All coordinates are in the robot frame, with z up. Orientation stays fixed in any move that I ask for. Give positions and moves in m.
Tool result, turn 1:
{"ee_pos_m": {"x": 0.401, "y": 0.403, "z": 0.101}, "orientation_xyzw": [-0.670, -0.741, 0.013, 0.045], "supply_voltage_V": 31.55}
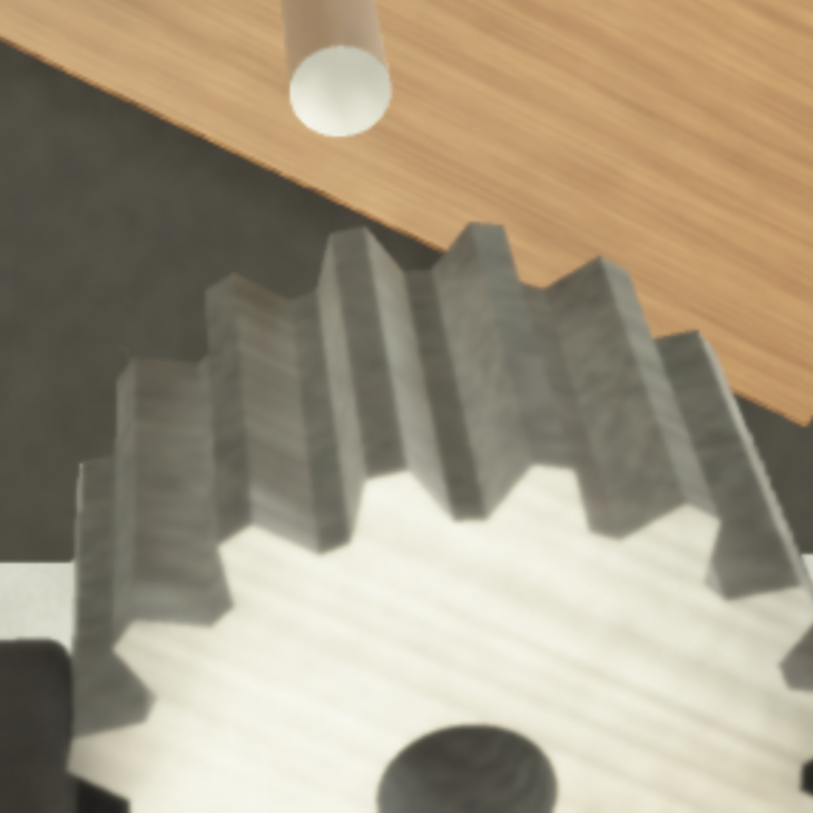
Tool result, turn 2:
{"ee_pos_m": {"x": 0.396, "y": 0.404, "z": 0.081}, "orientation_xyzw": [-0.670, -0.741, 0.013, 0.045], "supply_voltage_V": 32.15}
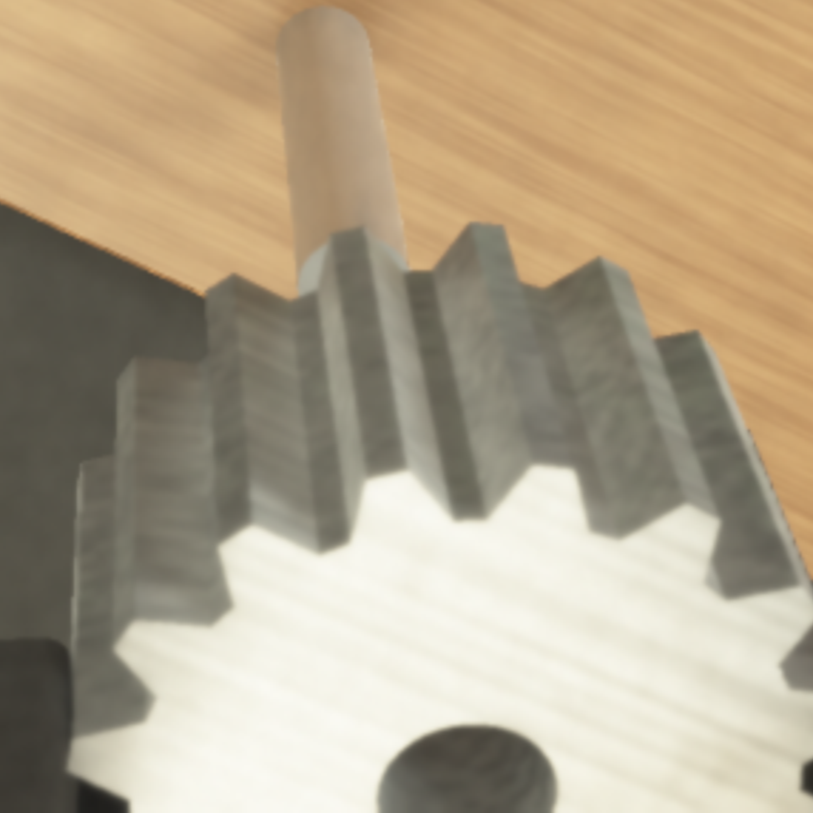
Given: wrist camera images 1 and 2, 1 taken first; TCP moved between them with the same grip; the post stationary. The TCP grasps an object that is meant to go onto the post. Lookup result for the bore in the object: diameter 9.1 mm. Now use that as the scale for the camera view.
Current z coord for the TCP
0.081
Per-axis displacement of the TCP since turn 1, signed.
{"x": -0.005, "y": 0.001, "z": -0.020}
